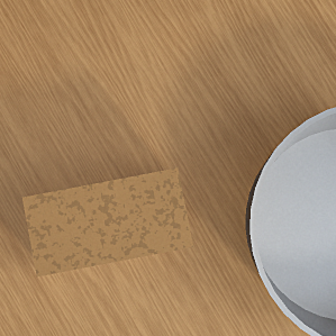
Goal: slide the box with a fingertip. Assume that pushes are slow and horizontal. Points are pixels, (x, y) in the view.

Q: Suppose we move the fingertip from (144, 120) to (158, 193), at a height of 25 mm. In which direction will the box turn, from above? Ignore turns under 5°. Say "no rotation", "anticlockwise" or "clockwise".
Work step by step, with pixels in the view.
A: In the view, it goes mostly down.
The center of mass is at (105, 220).
The push's line passes right of the center of mass.
Pushing down, right of the center of mass, turns it clockwise.
Answer: clockwise
